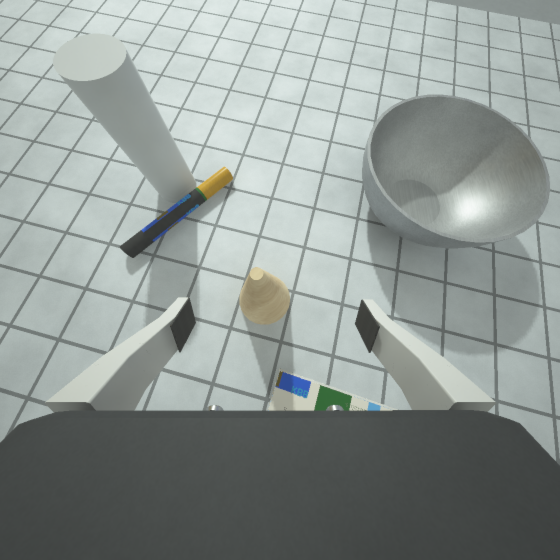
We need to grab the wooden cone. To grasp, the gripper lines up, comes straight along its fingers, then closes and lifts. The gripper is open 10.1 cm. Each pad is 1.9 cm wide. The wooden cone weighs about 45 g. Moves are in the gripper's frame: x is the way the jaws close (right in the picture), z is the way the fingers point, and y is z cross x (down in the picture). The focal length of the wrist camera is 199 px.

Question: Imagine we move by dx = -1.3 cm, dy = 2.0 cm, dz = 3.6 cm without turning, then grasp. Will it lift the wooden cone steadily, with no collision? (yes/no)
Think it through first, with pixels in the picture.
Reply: Open fingertips: [198, 301] and [322, 302]
Their height above the table: 4.0 cm
Way in: clear.
The fingers overlap it by 1.3 cm from their tips.
Width at the pads: 2.7 cm
Once gripped, the pads press on it about 20° from head-on.
Weight: about 45 g
Center of mass: [263, 293]
The pads can hold that.
Answer: yes

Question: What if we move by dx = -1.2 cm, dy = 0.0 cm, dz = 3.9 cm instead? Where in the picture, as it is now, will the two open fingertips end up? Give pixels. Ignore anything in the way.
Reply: [195, 278] and [325, 280]

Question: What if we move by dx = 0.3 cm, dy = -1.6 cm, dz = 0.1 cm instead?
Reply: [193, 288] and [368, 289]

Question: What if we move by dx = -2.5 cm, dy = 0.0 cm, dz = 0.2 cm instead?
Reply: [154, 308] and [317, 309]

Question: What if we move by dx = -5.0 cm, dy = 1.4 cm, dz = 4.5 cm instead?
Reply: [155, 289] and [276, 290]

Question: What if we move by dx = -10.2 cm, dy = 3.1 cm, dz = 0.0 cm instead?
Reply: [51, 345] and [201, 346]

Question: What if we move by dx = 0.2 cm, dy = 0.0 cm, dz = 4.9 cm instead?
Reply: [217, 273] and [339, 274]

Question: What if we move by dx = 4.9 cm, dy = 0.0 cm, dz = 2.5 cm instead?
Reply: [274, 288] and [412, 290]

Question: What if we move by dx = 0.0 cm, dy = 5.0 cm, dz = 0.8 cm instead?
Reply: [210, 355] and [340, 355]
